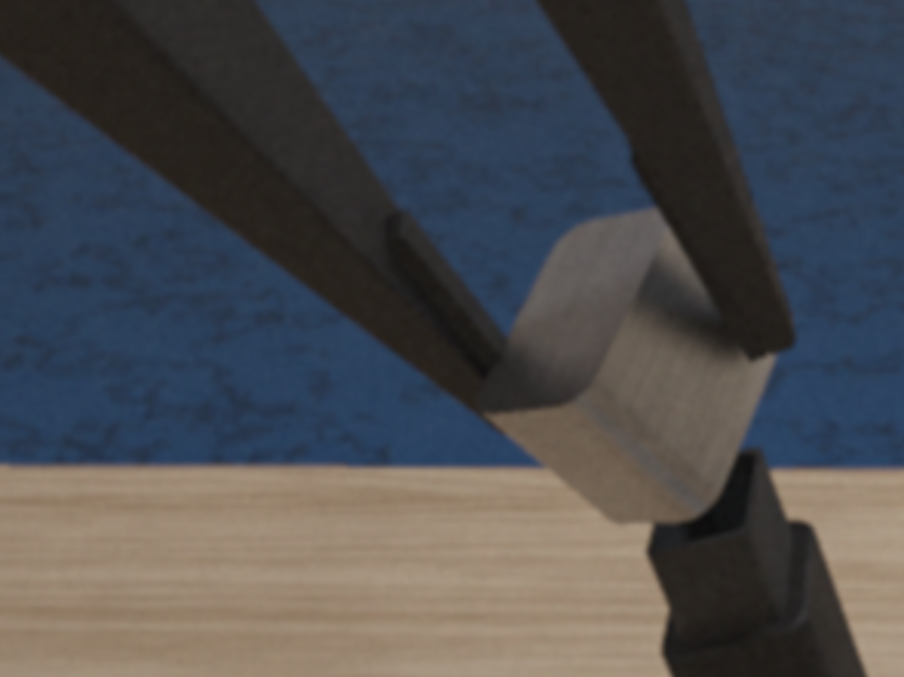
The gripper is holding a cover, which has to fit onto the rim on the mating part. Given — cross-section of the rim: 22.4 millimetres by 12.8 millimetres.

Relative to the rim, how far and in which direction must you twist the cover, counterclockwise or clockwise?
Twist it 28.2° counterclockwise.
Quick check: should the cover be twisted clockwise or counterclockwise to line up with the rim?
counterclockwise
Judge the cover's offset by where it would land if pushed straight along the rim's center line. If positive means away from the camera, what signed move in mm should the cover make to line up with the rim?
+3.6 mm
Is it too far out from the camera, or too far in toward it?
Too far in toward the camera, 3.6 mm.
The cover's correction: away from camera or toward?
Away from the camera.
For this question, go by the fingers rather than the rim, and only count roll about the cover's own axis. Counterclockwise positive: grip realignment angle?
+27.0°
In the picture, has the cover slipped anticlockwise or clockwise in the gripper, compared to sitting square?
clockwise
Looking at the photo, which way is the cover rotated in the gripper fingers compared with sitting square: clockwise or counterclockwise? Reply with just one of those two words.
clockwise
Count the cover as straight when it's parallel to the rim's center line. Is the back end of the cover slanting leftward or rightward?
It slants leftward.
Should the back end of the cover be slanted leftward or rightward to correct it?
It should be slanted rightward.
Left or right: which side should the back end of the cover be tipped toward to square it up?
Right
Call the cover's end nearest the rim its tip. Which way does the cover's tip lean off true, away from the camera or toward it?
Away
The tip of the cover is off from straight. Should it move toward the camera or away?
toward
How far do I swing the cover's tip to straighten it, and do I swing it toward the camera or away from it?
14.5°, toward the camera
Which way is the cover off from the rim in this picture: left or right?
right
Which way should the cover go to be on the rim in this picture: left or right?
left
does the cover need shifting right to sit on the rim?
no
